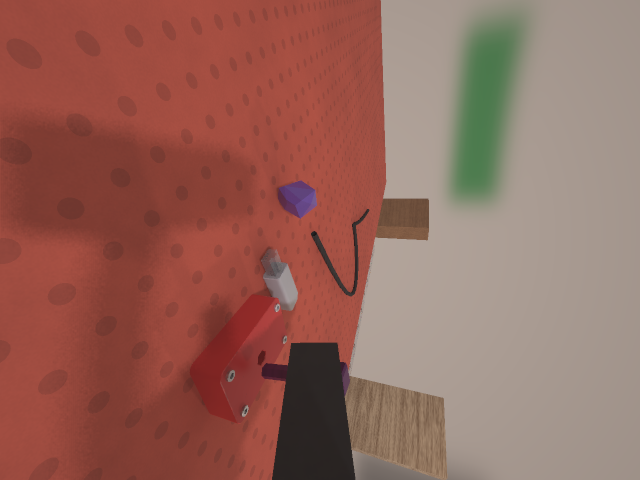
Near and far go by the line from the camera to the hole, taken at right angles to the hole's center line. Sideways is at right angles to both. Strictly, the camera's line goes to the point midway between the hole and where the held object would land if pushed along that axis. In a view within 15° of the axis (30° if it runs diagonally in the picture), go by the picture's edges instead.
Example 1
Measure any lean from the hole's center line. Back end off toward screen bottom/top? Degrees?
Toward screen top, 6°
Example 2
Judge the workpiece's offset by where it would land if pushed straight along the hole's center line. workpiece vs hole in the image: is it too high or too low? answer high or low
low
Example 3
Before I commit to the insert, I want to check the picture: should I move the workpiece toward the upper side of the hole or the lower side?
Move it toward the upper side in the picture.
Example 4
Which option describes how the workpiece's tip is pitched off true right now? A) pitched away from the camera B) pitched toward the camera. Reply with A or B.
A
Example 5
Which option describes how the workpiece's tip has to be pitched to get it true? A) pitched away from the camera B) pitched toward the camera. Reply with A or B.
B
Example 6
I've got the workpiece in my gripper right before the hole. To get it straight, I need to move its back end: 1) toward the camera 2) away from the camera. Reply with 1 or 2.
2
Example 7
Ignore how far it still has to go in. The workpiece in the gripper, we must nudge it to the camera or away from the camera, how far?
Away from the camera, 4 mm.
